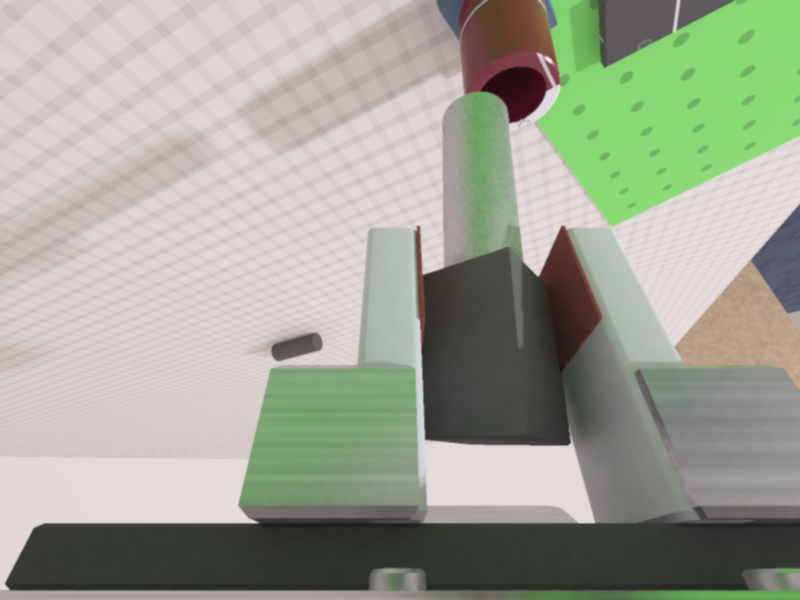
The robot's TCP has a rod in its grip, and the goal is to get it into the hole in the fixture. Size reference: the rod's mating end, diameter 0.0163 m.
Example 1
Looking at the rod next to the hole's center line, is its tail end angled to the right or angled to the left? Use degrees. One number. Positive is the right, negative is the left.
-1.2
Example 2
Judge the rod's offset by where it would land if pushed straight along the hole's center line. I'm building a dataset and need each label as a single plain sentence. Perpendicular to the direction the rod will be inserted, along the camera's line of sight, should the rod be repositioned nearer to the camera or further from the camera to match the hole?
It should be repositioned further from the camera.
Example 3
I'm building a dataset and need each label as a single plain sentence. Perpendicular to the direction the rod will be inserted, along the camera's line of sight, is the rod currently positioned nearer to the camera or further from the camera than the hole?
It is positioned nearer to the camera.
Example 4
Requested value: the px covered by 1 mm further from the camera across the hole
3.0
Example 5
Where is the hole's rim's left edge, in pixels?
x=477, y=106
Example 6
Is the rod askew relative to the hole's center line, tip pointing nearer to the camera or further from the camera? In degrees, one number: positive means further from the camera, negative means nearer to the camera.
3.1
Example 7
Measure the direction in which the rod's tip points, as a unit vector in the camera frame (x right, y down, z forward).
[0.04, -0.92, 0.40]
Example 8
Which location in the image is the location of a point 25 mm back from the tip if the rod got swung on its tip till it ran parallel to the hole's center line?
x=481, y=198
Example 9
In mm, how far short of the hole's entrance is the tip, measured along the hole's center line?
10.2 mm
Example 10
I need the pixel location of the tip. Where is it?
x=474, y=116
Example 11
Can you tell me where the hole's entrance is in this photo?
x=511, y=97
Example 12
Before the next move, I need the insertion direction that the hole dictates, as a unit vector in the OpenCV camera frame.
[0.00, -0.94, 0.35]
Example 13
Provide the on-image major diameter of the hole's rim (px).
73
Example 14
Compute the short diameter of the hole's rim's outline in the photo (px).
53
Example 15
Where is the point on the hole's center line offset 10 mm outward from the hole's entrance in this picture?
x=515, y=125
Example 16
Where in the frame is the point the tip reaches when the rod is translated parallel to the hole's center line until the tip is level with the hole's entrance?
x=471, y=87
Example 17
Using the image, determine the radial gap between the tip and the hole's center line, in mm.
11.9
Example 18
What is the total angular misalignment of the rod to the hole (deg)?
3.4
